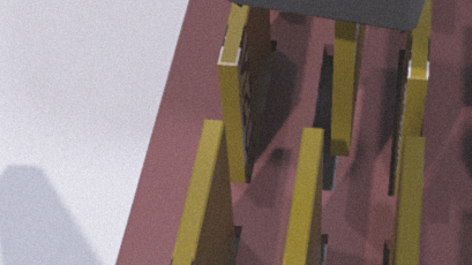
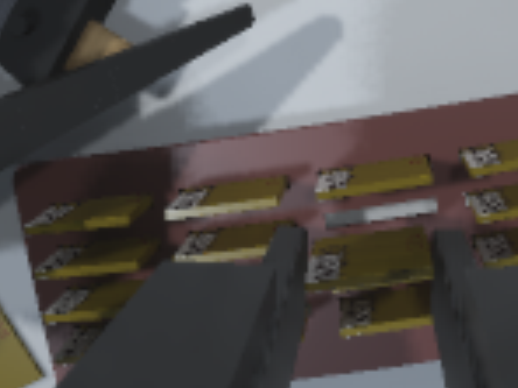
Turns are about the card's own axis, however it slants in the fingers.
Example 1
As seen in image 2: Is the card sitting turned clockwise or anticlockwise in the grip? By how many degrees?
9° anticlockwise

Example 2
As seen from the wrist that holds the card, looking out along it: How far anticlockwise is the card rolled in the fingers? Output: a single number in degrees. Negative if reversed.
9

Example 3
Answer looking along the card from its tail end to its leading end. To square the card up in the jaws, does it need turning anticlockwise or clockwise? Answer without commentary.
Clockwise
